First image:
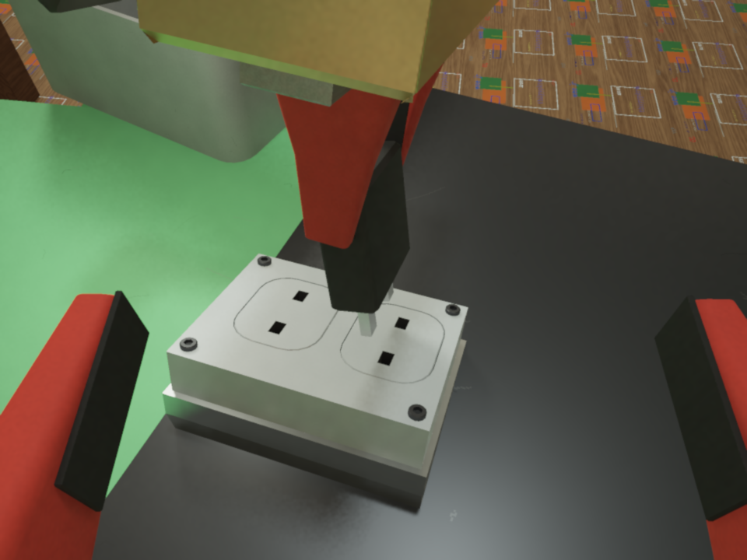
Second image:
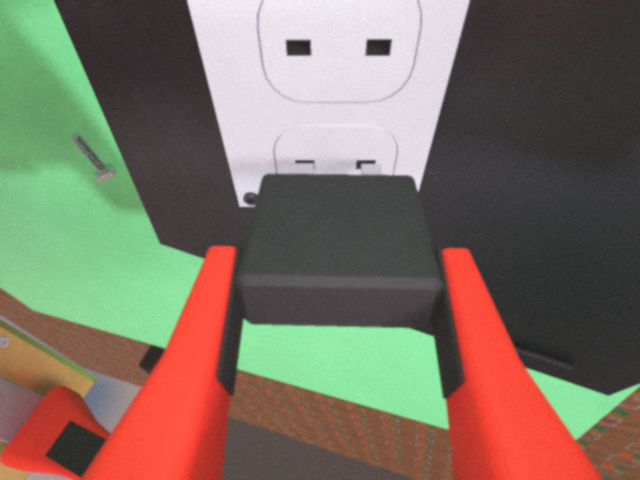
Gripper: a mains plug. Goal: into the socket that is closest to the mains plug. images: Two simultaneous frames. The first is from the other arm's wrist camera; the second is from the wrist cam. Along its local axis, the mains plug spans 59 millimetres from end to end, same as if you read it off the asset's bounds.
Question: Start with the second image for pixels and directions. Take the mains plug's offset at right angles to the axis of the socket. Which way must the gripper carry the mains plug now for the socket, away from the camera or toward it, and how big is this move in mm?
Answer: Away from the camera, 7.5 mm.
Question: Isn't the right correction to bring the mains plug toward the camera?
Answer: No
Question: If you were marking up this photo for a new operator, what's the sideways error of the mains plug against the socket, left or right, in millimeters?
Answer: Right, 0.7 mm
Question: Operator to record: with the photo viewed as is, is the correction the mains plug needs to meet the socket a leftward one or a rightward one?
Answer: Leftward
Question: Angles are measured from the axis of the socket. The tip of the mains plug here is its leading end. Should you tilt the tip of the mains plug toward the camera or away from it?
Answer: toward
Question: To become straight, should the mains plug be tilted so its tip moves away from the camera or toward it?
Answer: It should be tilted so its tip moves toward the camera.
